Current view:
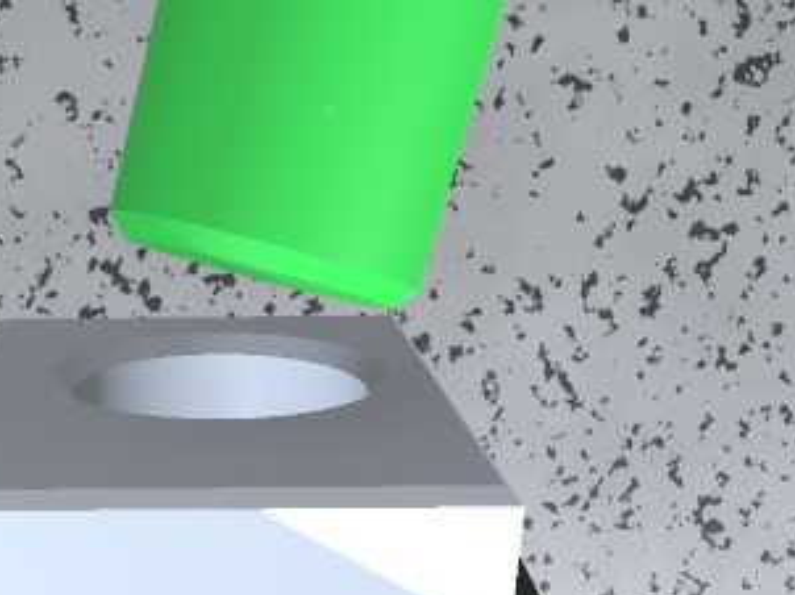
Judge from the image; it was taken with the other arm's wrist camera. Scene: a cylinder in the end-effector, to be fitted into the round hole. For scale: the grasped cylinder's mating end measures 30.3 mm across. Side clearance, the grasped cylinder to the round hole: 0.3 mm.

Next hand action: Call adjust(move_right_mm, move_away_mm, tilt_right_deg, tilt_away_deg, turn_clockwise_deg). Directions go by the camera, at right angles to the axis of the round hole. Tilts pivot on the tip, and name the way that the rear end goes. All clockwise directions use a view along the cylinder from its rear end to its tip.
adjust(-3.7, 6.1, -15, -12, 0)
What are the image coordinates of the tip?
(257,274)
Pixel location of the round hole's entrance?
(219,370)
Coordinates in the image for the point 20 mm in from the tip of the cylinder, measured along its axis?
(315,54)
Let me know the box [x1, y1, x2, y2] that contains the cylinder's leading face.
[125, 238, 390, 309]
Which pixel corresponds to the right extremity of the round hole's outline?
(368,370)
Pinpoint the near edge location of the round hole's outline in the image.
(216,412)
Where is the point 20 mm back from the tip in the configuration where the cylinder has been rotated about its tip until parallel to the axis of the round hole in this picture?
(261,42)
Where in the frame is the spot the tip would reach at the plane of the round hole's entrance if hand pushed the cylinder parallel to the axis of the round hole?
(255,386)
